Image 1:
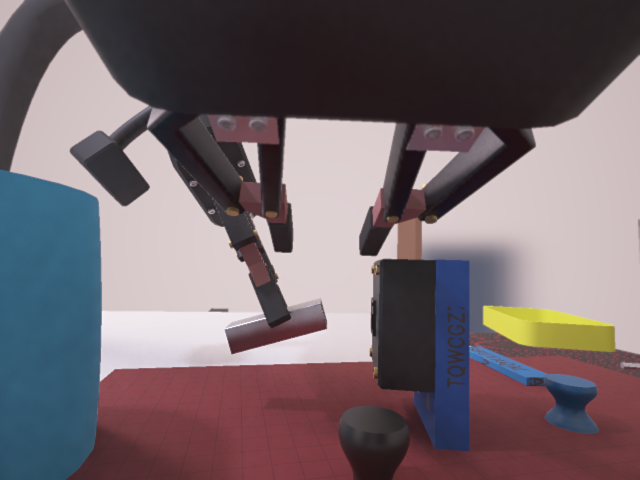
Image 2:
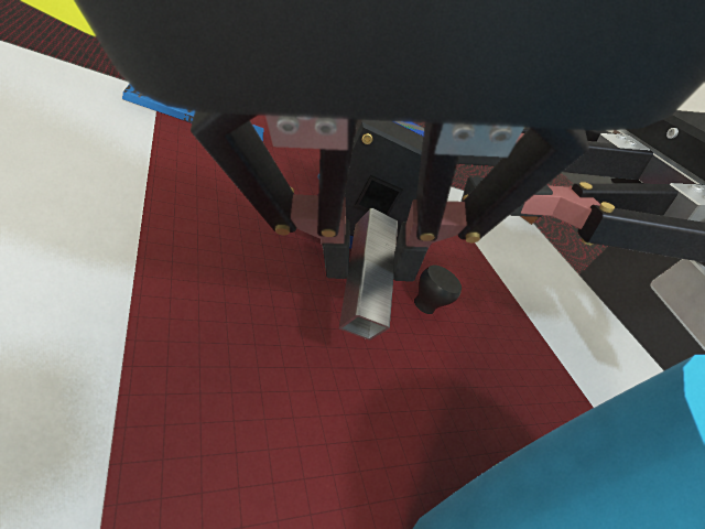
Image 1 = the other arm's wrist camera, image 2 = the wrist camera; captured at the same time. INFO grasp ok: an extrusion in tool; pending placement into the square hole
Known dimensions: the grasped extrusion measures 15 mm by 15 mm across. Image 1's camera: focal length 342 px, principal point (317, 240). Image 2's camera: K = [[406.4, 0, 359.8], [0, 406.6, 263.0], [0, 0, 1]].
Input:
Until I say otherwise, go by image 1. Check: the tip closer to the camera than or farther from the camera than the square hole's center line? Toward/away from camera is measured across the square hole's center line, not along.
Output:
farther
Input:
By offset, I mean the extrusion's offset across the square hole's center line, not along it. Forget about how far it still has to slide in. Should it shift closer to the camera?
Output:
Yes
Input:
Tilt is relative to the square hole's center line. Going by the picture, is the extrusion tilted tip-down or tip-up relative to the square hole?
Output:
tip-up
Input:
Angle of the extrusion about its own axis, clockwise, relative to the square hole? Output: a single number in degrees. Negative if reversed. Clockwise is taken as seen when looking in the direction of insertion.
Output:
+7
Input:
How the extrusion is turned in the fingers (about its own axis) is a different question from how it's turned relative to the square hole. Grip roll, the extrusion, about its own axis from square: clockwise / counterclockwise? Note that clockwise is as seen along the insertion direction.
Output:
clockwise
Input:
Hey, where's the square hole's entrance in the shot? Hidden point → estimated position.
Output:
(371, 315)
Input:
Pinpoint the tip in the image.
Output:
(323, 312)
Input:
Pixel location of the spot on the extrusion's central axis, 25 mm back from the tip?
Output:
(281, 324)
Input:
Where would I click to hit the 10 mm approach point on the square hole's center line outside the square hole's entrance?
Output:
(353, 315)
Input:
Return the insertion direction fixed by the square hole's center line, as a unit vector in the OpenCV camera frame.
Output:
[0.99, 0.03, -0.10]
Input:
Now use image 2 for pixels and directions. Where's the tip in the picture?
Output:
(376, 223)
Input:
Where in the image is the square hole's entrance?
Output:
(378, 198)
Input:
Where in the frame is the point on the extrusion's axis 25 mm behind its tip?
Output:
(371, 266)
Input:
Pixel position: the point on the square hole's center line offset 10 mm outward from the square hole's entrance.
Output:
(379, 207)
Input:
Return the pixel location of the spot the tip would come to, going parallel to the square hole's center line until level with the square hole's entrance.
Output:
(375, 196)
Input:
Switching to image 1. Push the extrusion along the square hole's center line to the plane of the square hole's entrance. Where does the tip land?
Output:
(371, 315)
